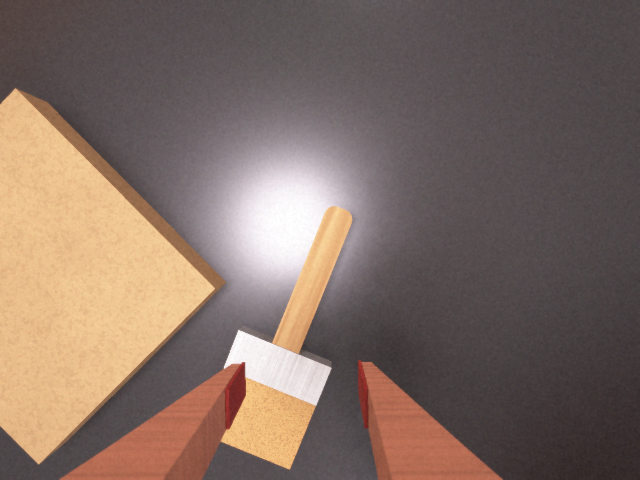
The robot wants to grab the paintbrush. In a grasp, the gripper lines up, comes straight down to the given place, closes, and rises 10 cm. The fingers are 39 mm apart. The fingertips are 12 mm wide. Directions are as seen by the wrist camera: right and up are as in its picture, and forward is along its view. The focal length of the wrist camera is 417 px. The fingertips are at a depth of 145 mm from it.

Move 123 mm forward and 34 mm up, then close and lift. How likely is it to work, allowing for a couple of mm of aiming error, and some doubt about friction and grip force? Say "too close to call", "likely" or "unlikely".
too close to call

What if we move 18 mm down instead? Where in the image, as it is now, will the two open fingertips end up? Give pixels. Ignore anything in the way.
(245, 430) and (358, 429)

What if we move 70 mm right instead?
(447, 378) and (561, 377)

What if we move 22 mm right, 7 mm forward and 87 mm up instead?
(308, 135) and (415, 132)

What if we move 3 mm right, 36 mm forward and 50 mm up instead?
(268, 236) and (357, 234)

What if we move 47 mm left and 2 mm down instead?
(111, 384) and (223, 383)

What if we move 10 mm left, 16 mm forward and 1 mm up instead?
(226, 362) and (327, 361)

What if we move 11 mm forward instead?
(251, 368) and (355, 367)

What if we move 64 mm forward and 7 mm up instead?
(268, 322) and (346, 321)
